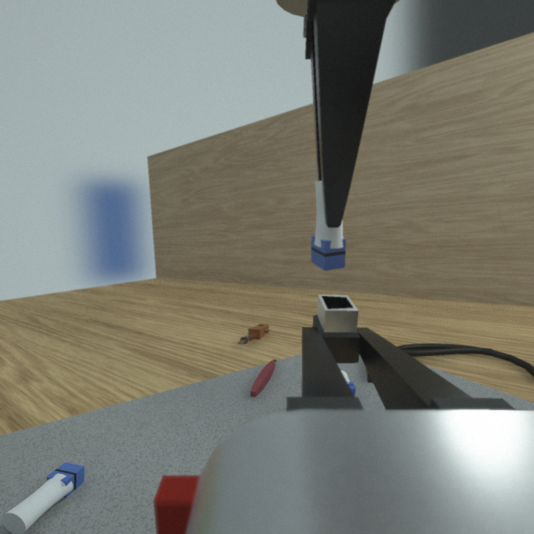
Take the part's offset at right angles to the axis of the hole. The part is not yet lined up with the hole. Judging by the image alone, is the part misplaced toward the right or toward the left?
Toward the left

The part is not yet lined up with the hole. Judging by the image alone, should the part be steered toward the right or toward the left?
Toward the right

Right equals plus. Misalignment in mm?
-4.7 mm

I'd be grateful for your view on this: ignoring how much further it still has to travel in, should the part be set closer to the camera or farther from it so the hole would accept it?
farther
